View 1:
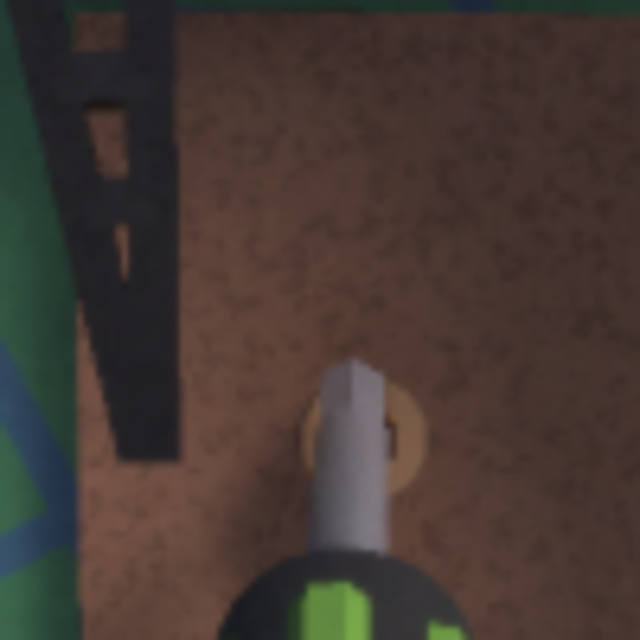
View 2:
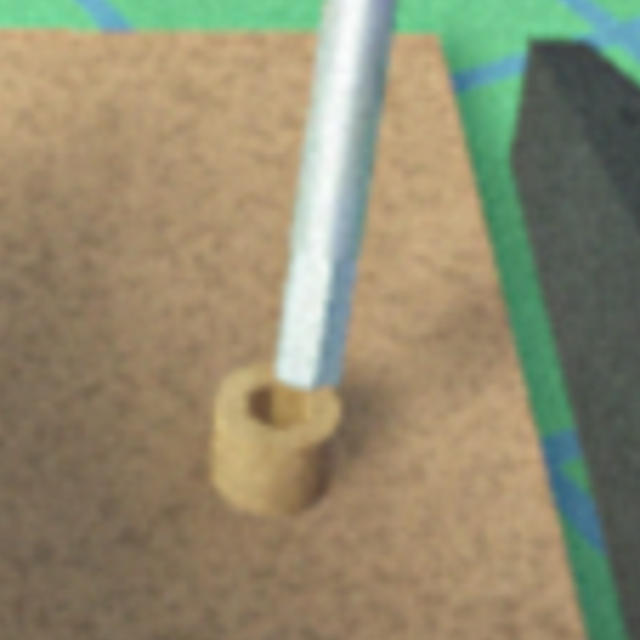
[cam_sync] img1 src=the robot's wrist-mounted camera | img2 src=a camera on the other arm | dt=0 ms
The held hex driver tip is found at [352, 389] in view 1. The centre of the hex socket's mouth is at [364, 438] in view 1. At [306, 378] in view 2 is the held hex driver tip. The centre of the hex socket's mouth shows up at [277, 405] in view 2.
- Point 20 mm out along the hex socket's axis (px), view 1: [393, 435]
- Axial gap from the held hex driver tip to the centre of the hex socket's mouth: 6 mm
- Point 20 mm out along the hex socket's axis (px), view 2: [296, 200]
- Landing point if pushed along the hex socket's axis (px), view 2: [300, 438]

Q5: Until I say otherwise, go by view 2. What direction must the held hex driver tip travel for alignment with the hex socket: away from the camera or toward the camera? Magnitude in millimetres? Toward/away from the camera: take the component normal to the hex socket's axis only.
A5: 3 mm away

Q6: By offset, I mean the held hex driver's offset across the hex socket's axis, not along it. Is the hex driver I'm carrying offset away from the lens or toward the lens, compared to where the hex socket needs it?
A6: It's offset toward the lens.

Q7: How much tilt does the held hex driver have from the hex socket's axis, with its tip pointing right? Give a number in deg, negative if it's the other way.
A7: -3
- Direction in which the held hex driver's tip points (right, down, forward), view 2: [-0.11, 0.97, 0.22]

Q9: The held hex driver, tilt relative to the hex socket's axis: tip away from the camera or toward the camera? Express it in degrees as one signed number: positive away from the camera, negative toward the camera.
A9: -23

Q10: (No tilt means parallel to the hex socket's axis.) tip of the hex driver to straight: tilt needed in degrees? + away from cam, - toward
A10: +23°
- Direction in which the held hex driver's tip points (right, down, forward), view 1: [0.02, -0.51, 0.86]
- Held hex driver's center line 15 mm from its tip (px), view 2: [335, 184]
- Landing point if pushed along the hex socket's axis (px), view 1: [344, 391]

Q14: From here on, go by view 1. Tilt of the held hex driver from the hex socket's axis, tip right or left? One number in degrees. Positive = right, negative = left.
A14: 6

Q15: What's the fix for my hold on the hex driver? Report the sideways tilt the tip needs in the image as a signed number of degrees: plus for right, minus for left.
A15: -6°
